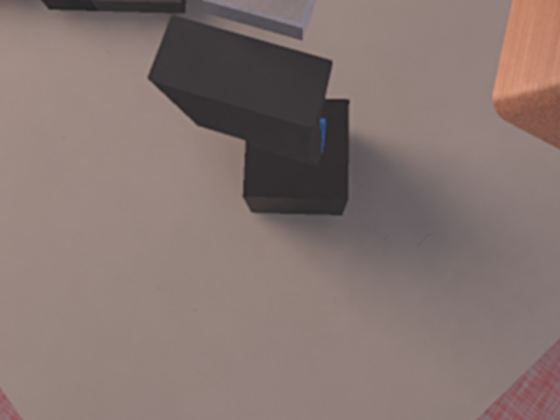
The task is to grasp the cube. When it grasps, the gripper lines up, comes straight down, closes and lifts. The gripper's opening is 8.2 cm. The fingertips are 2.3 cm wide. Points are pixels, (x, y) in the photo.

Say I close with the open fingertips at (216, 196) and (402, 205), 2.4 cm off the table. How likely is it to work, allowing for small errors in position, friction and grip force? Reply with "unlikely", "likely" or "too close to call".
likely
